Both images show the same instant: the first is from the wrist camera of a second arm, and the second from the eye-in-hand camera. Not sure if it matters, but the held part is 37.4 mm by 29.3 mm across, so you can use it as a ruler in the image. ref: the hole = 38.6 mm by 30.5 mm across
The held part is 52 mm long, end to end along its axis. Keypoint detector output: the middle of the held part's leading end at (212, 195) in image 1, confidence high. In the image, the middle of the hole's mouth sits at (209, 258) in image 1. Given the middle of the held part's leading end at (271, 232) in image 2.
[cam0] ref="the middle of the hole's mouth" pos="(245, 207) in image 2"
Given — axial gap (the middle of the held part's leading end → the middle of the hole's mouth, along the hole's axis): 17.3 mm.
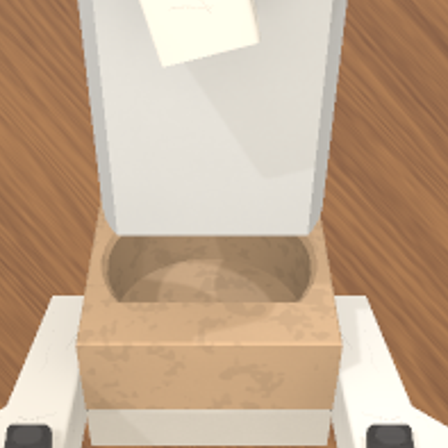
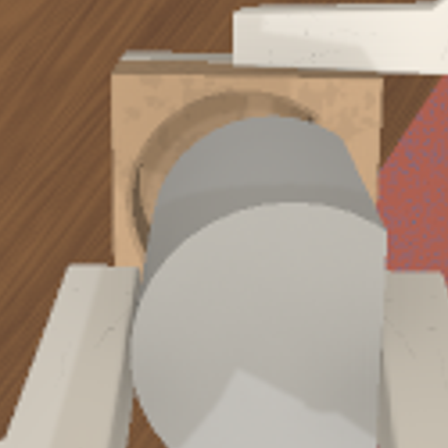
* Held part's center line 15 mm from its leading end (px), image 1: (212, 118)
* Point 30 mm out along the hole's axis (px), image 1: (209, 117)
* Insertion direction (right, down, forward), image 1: [0.00, 0.74, 0.67]
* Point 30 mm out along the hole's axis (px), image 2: (245, 259)
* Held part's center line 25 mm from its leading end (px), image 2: (278, 282)
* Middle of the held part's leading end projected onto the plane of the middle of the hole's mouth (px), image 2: (269, 205)
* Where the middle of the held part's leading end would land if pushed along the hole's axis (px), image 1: (212, 272)

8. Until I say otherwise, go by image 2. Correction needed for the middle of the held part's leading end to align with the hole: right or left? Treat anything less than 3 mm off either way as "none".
Left

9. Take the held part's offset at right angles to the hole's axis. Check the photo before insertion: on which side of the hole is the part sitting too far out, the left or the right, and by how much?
The right, 4.1 mm

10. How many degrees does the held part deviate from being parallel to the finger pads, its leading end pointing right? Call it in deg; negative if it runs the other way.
-2

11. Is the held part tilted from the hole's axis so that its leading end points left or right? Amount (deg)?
1 degree left

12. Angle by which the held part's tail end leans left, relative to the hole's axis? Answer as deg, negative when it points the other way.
-1
